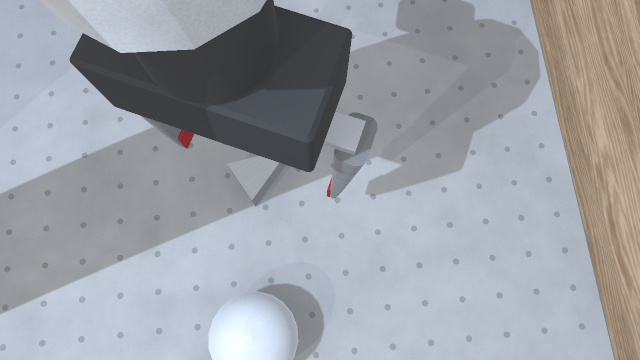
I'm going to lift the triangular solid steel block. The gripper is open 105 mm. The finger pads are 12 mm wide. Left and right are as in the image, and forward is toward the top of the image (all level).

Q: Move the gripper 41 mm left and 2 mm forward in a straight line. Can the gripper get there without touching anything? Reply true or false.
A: true
